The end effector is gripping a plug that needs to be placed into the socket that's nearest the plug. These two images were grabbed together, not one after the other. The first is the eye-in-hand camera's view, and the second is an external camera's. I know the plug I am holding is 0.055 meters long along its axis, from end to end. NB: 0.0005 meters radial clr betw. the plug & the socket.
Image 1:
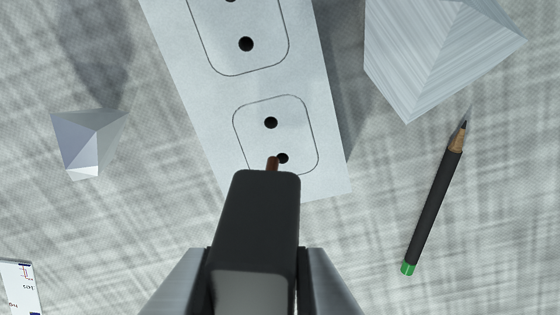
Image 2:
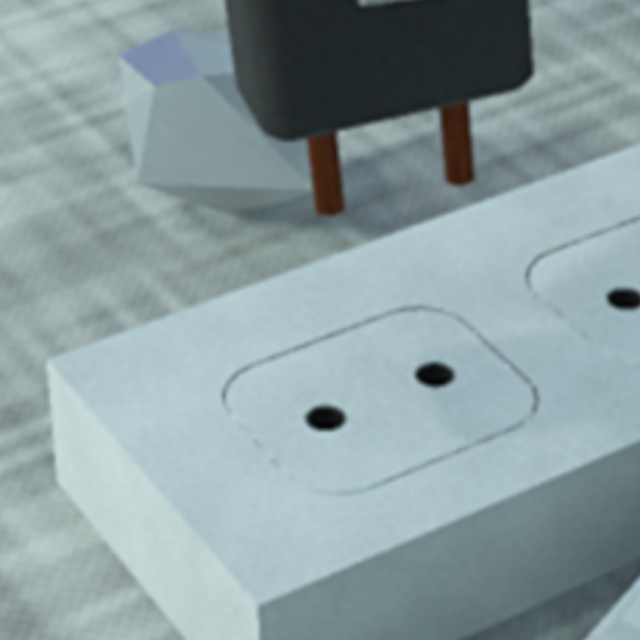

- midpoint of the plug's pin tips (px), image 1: (273, 180)
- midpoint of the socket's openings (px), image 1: (276, 141)
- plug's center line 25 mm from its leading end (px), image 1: (265, 230)
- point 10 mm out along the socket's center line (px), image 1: (276, 152)
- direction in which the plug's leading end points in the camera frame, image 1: [0.09, -0.58, 0.81]
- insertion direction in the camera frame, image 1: [0.00, -0.52, 0.86]
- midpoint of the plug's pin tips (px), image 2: (395, 195)
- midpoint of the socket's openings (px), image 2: (381, 396)
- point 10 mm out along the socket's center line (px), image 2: (381, 342)
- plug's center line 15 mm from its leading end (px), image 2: (386, 101)
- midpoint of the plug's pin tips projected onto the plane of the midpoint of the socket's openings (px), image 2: (392, 390)
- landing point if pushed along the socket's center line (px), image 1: (274, 136)

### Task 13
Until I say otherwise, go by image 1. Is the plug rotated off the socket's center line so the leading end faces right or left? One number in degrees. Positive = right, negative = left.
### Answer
5

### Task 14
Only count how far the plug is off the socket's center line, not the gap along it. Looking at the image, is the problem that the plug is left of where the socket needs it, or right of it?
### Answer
It's left of it.

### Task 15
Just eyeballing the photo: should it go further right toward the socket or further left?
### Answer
It should go further right.

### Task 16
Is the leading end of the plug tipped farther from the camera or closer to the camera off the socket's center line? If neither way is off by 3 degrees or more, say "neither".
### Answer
closer

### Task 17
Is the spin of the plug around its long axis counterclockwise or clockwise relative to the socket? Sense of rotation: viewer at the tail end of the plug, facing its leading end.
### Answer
clockwise

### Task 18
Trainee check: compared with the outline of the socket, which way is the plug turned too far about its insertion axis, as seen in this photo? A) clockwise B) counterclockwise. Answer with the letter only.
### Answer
A

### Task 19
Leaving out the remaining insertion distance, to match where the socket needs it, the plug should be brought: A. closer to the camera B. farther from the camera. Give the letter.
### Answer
B

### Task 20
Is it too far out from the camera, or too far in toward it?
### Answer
Too far in toward the camera, 2 mm.

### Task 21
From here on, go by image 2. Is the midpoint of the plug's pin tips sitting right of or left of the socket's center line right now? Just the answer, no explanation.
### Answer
right

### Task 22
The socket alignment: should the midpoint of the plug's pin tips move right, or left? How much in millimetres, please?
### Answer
2 mm left
